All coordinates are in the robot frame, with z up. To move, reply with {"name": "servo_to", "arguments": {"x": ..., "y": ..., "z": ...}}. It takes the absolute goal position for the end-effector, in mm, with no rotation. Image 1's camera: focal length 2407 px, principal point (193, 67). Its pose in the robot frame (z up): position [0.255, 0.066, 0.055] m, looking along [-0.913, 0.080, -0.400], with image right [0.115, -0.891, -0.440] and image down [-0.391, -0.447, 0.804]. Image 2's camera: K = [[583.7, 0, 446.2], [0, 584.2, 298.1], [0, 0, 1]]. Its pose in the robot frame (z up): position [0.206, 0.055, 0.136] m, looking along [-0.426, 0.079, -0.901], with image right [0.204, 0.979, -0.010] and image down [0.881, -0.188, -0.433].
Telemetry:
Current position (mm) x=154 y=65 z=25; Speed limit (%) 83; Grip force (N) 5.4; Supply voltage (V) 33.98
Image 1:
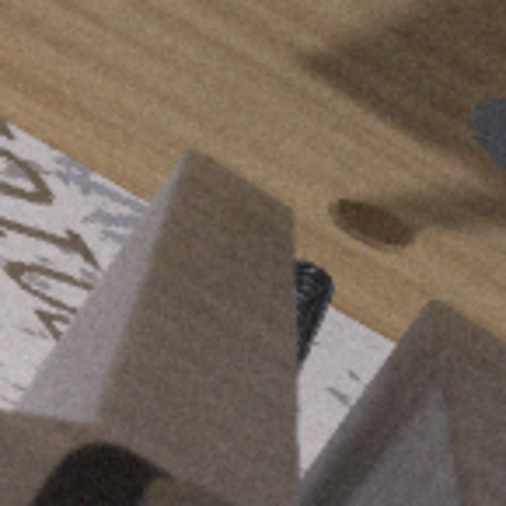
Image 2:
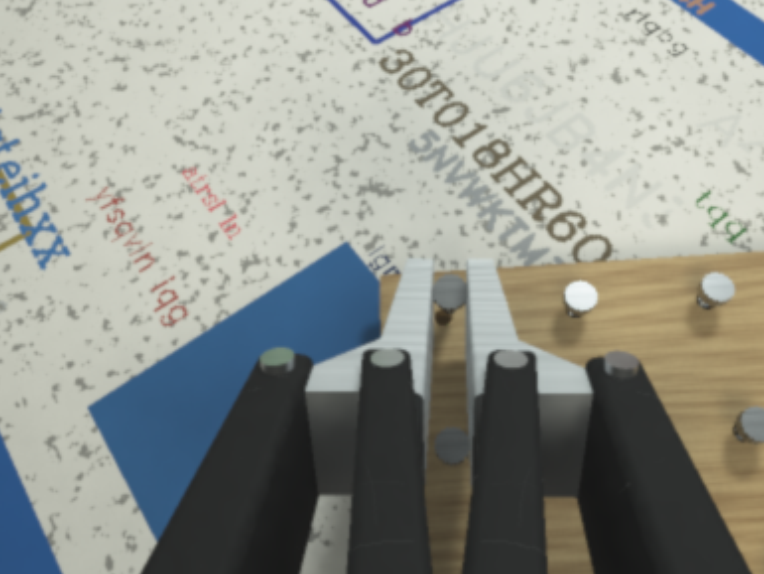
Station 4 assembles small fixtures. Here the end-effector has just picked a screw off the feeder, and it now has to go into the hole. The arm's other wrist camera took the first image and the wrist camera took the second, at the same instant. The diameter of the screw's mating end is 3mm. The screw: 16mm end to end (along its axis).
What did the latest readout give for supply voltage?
33.98 V
